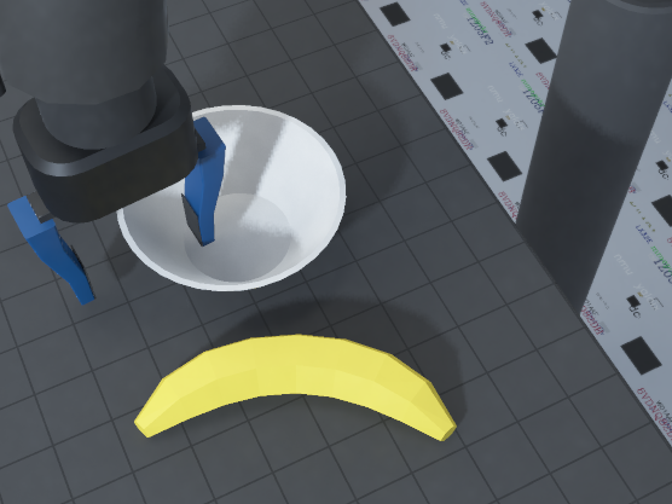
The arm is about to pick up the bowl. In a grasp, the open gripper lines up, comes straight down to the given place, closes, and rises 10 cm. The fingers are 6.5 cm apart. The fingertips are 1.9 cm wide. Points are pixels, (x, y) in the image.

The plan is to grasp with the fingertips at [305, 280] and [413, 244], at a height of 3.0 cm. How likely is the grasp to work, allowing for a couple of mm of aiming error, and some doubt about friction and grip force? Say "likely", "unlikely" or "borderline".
unlikely
